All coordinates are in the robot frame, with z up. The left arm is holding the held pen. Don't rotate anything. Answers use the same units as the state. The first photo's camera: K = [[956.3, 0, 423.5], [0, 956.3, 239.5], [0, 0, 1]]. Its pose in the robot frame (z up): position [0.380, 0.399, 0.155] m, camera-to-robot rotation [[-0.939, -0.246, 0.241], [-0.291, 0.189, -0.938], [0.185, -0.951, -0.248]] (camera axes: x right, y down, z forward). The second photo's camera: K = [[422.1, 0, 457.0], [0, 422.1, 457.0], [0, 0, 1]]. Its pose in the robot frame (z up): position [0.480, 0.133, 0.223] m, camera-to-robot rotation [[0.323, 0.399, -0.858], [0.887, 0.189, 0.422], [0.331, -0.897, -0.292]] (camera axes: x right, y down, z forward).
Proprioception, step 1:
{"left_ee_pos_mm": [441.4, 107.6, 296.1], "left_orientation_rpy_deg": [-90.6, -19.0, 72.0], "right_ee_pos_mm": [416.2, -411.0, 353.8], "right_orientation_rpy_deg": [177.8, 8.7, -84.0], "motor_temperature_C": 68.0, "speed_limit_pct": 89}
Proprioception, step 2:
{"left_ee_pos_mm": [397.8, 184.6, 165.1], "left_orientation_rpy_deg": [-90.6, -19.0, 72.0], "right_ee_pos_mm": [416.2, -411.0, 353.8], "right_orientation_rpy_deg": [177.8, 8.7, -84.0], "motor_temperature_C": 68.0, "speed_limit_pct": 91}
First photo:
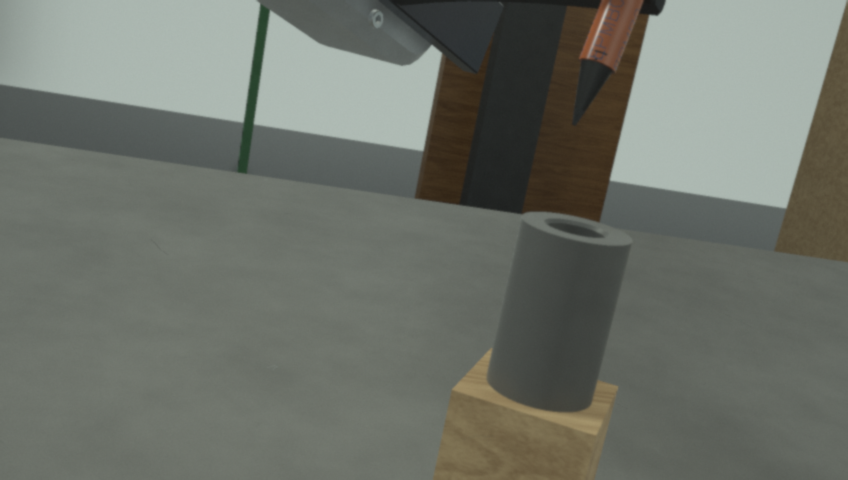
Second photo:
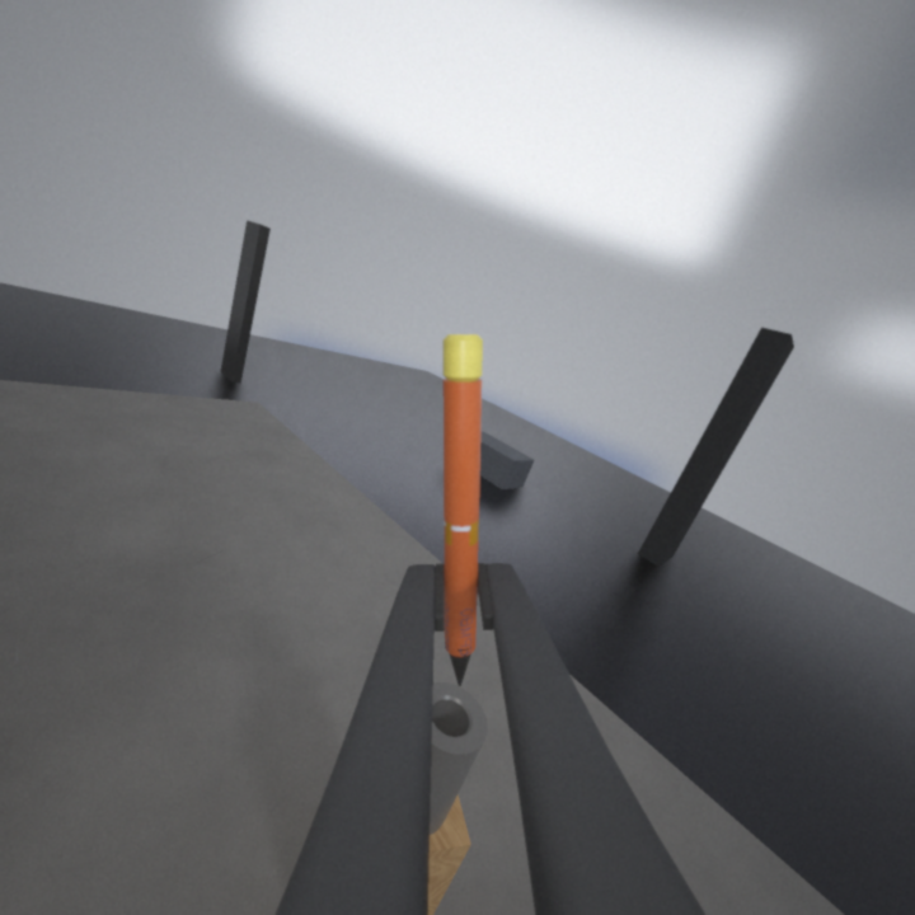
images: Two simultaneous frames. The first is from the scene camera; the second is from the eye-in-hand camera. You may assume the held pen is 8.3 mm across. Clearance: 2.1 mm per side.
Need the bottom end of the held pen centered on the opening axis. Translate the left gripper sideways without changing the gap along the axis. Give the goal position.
[391.5, 191.6, 165.1]
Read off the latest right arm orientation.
[177.8, 8.7, -84.0]
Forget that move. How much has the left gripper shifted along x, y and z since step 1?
[-43.6, 77.0, -131.0]
